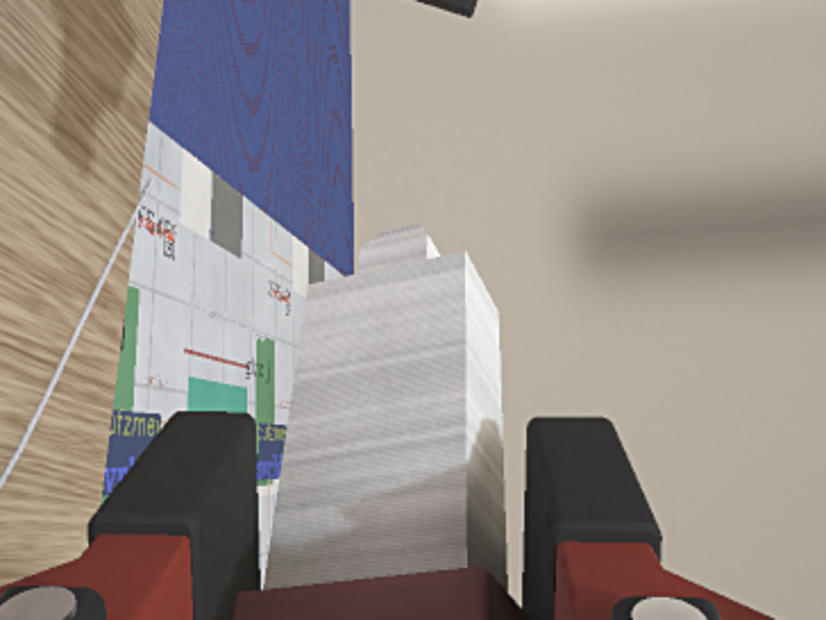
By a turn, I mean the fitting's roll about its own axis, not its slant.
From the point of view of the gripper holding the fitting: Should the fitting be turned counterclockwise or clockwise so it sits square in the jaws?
Clockwise

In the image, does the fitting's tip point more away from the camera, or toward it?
Away

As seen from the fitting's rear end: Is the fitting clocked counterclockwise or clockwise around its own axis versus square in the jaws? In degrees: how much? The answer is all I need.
Counterclockwise, 19.9 degrees

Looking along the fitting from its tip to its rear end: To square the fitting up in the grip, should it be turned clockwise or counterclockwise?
Counterclockwise
